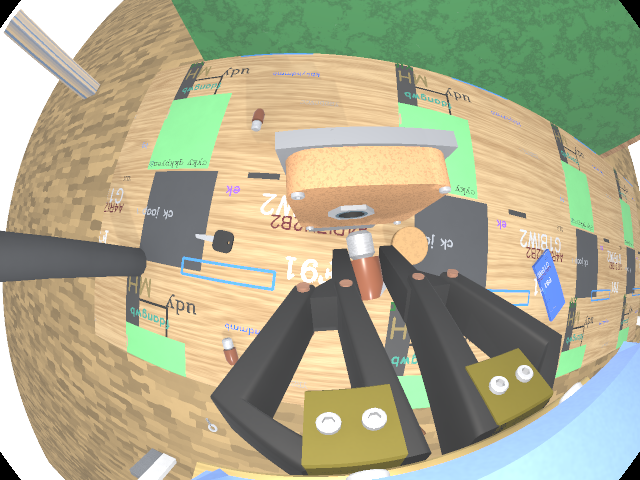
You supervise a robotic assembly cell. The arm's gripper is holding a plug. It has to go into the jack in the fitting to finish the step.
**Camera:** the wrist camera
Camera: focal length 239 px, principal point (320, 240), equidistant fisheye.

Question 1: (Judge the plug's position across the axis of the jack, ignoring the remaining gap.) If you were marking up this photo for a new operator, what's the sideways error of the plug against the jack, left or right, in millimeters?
Right, 2.5 mm
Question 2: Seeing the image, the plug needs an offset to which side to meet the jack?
The left
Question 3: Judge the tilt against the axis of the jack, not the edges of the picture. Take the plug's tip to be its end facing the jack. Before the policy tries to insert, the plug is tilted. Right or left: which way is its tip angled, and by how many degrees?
Left, 6.1 degrees
